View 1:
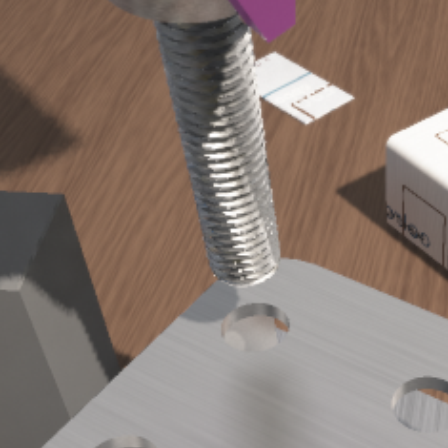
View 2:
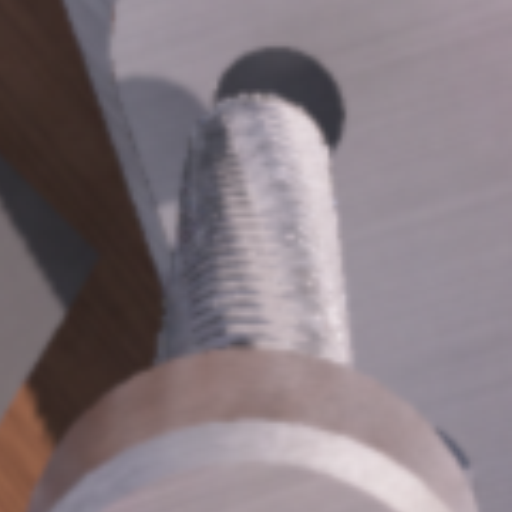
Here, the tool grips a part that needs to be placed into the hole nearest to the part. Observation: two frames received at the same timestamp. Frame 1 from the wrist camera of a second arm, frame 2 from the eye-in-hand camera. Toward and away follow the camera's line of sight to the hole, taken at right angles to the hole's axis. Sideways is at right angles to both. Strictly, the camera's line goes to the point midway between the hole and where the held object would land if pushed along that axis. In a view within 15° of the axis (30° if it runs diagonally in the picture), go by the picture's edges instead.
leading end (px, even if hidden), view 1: [245, 260]
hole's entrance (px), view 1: [255, 326]
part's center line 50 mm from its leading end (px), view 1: [212, 78]
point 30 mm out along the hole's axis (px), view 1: [240, 229]
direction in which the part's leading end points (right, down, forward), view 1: [-0.04, 0.56, 0.83]
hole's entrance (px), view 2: [277, 113]
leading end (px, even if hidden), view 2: [256, 162]
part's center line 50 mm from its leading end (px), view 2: [254, 395]
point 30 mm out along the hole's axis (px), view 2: [246, 189]
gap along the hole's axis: 20.9 mm
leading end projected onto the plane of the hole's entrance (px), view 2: [277, 113]
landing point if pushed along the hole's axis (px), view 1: [255, 326]

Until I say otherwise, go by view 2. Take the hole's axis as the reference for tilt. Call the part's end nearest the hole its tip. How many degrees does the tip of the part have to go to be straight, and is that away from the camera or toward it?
2°, away from the camera

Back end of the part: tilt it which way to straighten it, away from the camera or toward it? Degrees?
Toward the camera, 2°

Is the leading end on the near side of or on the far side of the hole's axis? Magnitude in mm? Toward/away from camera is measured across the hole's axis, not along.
near side, 0.1 mm
